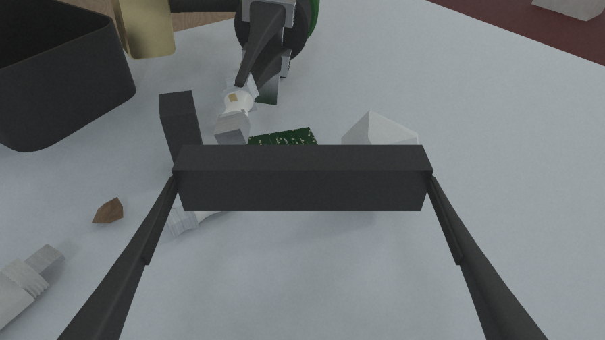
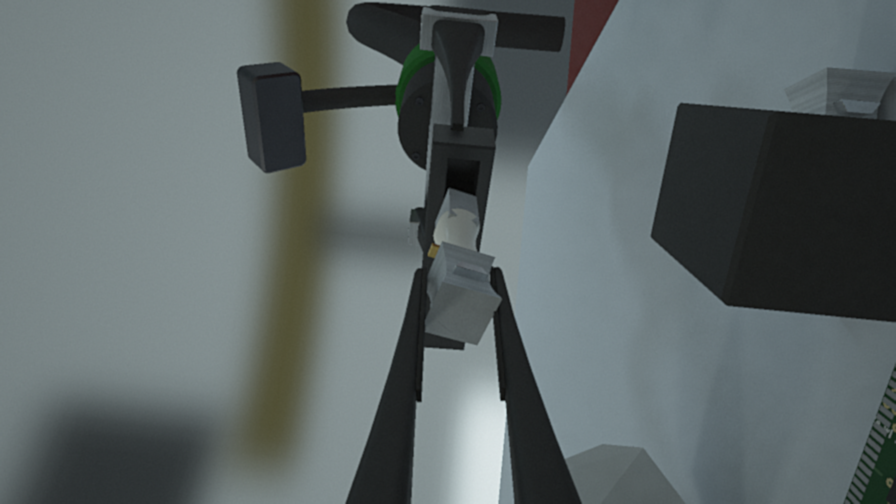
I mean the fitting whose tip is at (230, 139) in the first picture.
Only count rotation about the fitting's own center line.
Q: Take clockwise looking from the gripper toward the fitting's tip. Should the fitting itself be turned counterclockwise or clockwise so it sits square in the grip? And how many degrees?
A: Counterclockwise, 21°
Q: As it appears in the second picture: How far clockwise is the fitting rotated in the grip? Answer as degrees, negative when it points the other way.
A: 21
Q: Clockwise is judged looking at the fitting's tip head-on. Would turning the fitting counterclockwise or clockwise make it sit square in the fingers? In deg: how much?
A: Clockwise, 21°
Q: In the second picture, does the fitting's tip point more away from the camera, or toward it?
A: Away
